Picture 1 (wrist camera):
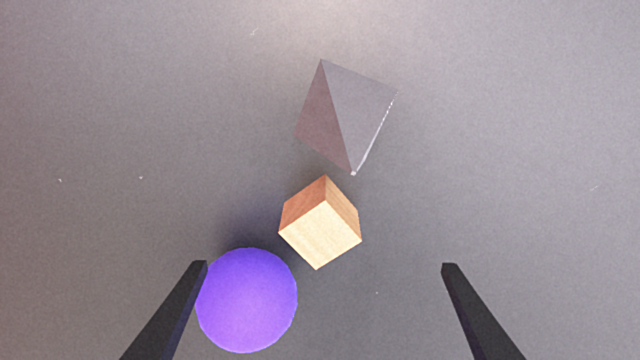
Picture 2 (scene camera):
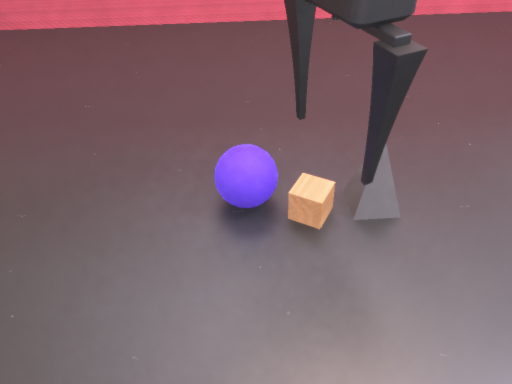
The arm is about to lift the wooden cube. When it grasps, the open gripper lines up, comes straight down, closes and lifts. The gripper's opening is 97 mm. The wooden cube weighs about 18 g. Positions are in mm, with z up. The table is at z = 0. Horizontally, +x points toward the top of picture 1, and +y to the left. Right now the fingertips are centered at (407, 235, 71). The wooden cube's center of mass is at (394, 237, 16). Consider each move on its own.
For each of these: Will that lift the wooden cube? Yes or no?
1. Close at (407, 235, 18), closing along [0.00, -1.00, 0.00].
No
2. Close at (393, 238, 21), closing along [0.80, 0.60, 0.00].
Yes
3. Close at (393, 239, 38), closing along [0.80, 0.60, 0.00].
No
